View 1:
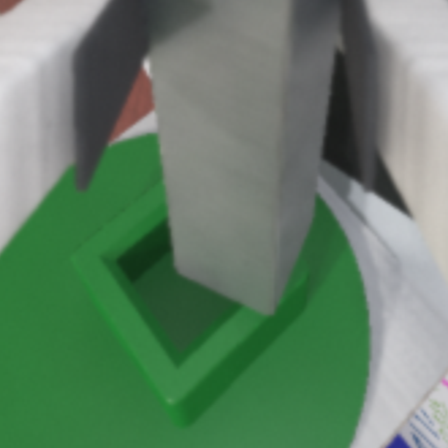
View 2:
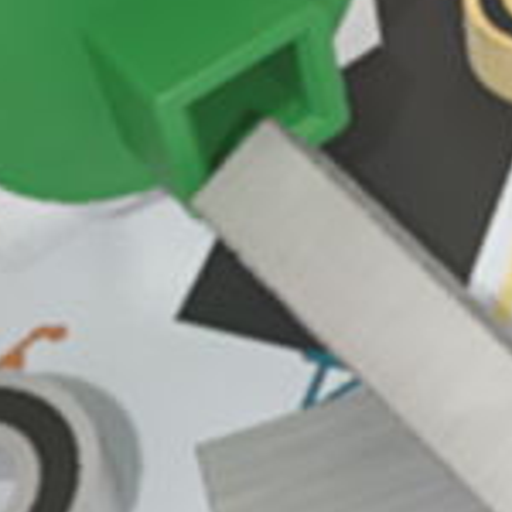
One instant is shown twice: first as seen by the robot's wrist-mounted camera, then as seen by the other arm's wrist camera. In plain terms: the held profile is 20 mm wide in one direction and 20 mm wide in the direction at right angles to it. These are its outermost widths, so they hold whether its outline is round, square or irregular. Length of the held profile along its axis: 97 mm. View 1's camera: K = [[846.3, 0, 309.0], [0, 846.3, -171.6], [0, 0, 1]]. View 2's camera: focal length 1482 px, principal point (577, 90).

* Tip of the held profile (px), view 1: (245, 241)
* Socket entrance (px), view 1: (191, 261)
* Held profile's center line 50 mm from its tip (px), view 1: (247, 103)
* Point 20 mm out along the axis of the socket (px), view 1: (183, 222)
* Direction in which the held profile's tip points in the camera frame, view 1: [-0.05, 0.74, 0.67]
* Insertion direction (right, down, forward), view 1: [-0.04, 0.70, 0.72]
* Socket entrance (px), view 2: (260, 115)
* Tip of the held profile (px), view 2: (256, 177)
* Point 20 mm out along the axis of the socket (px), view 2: (331, 185)
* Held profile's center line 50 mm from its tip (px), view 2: (451, 369)
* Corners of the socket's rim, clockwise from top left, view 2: (194, 108), (301, 42), (318, 121), (219, 186)
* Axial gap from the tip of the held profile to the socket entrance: 3.6 mm
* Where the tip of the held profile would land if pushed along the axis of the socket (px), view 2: (244, 164)
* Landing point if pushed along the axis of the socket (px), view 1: (246, 248)
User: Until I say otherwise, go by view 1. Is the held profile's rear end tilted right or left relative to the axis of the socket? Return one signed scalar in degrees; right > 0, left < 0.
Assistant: 1.7
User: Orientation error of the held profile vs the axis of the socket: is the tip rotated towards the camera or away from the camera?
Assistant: Towards
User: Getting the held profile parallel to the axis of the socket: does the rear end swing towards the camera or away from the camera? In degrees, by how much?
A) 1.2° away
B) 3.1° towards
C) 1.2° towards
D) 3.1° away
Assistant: B
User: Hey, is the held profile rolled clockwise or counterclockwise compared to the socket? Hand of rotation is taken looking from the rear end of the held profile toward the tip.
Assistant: Counterclockwise
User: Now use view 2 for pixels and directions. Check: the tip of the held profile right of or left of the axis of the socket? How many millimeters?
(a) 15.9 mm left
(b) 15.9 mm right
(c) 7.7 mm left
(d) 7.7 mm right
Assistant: c
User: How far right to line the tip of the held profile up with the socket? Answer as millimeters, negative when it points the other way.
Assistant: 7.7
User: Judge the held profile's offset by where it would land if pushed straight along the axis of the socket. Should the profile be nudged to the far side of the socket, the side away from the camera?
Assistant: No
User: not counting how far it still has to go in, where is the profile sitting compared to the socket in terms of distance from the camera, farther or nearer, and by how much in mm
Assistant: farther, 7.2 mm
